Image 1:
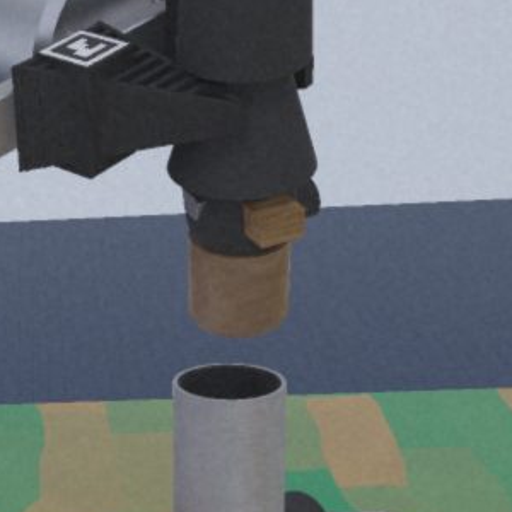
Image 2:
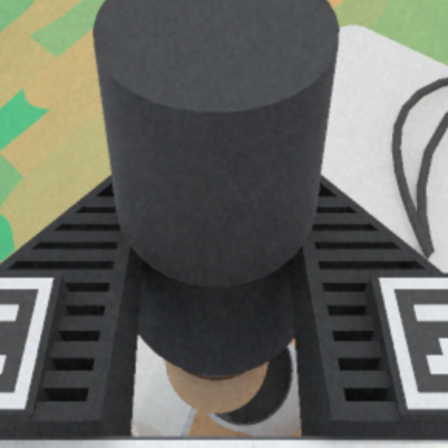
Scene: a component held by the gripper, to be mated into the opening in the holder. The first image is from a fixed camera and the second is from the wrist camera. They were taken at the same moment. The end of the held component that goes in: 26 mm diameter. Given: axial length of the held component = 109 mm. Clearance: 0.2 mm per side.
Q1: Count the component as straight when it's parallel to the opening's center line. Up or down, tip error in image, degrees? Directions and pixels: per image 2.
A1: Down 10.3°
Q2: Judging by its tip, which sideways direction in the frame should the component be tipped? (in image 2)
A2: Right
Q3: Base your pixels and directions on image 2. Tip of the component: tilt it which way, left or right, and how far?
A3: 12.5° to the right
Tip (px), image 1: (237, 311)
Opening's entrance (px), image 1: (229, 381)
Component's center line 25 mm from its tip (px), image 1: (239, 231)
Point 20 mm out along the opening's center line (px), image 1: (229, 311)
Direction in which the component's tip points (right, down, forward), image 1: [0.12, 0.81, 0.57]
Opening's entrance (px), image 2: (243, 367)
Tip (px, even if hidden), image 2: (216, 357)
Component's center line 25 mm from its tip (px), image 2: (216, 316)
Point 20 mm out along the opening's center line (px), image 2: (229, 356)
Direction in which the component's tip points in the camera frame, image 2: [0.00, 0.72, 0.70]
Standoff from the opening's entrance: 19 mm
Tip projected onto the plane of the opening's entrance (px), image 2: (231, 368)
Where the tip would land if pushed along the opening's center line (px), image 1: (237, 378)
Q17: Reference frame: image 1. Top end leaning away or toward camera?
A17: toward
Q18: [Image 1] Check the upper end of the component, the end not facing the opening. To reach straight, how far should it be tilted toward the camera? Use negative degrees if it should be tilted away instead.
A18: -16.3°
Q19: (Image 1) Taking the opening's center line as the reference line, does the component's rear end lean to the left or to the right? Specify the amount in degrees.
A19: Right, 0.7°
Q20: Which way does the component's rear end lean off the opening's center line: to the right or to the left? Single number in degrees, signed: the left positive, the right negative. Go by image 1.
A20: -0.7
